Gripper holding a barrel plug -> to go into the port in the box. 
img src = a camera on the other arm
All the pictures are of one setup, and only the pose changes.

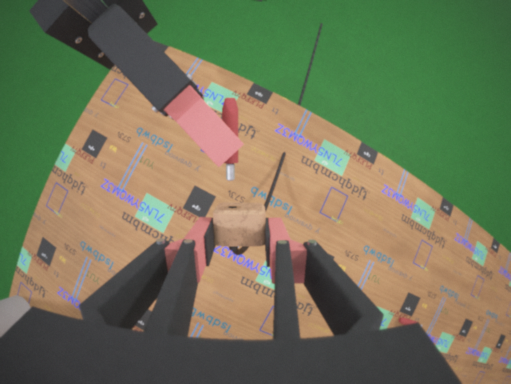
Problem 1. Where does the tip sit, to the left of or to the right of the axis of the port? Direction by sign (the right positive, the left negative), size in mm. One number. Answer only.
-1

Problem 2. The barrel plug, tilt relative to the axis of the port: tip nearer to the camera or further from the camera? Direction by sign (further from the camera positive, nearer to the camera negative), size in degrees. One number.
+1
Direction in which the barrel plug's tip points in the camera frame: [0.00, 0.98, 0.19]

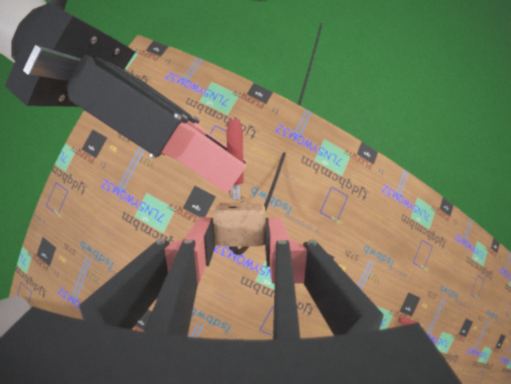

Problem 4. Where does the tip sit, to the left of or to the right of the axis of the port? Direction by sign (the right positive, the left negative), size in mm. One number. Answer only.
+3

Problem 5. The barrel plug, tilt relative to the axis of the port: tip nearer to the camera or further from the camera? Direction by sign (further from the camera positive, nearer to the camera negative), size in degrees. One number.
+9
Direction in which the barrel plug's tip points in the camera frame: [0.01, 0.95, 0.31]

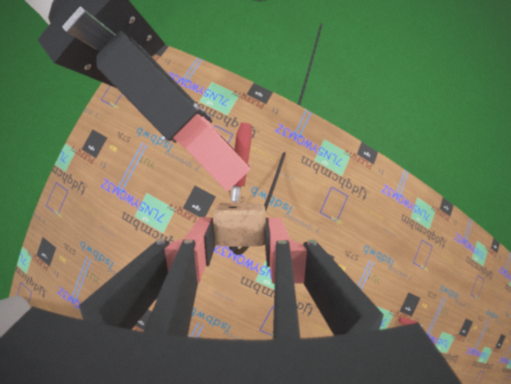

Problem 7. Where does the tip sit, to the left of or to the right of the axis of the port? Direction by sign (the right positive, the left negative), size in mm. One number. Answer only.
+2
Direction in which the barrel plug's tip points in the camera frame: [-0.15, 0.98, 0.15]

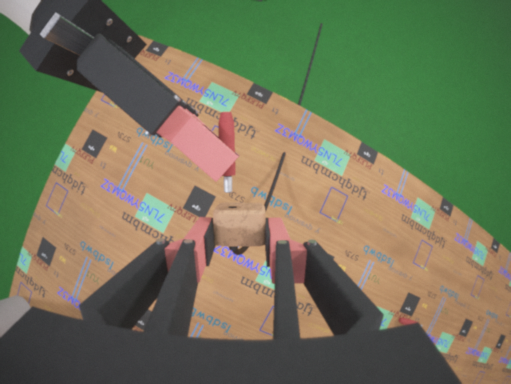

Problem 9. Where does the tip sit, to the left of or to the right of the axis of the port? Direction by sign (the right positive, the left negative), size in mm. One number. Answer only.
-3

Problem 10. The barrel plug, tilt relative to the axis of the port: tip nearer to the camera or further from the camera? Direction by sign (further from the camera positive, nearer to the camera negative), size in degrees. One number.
-2
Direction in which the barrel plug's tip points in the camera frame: [0.02, 0.99, 0.13]

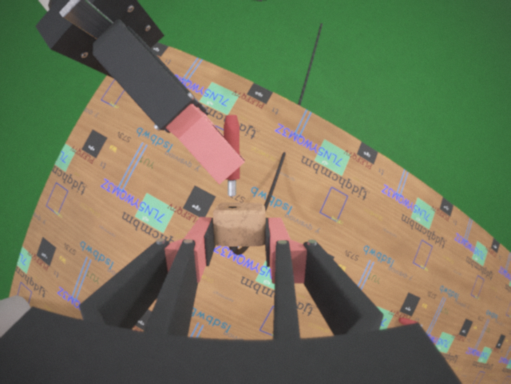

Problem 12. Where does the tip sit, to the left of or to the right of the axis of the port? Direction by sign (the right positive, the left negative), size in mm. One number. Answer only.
0

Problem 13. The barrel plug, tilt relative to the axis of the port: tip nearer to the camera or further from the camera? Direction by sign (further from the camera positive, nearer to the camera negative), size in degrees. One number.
0
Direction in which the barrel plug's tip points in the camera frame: [0.00, 0.99, 0.16]

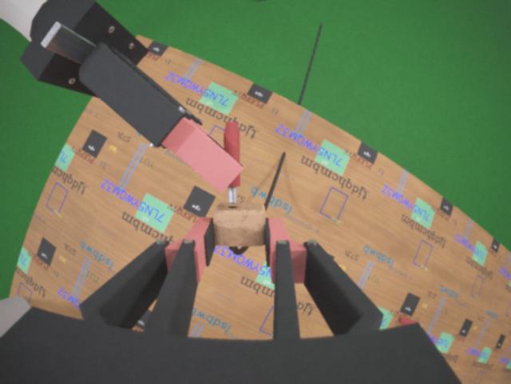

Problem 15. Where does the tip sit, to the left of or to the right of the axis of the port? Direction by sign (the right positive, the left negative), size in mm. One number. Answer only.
0

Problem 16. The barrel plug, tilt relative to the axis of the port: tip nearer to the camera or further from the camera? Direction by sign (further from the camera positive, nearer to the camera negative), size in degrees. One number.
0
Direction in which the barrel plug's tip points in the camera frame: [0.00, 0.99, 0.16]

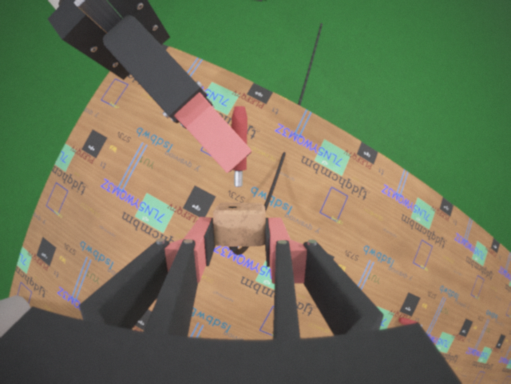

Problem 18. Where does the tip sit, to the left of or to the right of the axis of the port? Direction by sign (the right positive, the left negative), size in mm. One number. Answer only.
+4

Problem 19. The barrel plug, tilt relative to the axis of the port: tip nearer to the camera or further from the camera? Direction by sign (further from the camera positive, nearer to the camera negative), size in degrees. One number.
0
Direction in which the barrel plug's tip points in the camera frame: [-0.02, 0.99, 0.17]

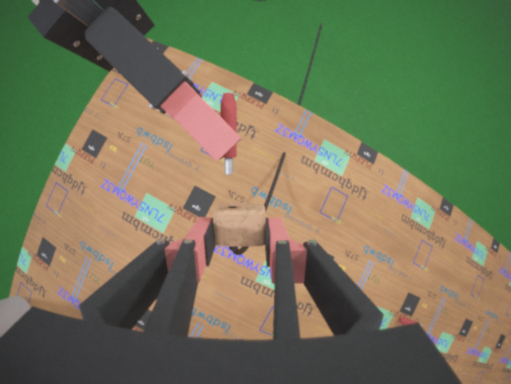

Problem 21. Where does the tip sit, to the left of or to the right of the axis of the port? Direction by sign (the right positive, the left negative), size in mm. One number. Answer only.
-2

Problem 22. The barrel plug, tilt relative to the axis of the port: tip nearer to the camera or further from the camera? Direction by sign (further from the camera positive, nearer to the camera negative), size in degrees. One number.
+2
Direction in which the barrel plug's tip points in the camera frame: [0.00, 0.98, 0.20]
